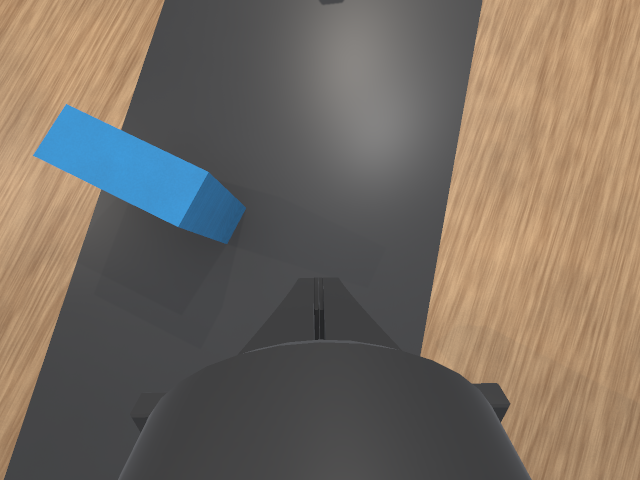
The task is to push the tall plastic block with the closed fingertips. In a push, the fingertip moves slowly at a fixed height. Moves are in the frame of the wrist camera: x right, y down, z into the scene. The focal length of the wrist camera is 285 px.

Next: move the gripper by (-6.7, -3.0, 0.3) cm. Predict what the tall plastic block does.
It slides, and turns clockwise by about 10° (seen from above).

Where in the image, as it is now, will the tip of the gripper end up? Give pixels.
(159, 220)

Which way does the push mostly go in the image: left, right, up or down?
left

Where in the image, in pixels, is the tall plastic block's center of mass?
(161, 187)

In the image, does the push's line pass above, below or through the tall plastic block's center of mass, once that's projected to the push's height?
Below it
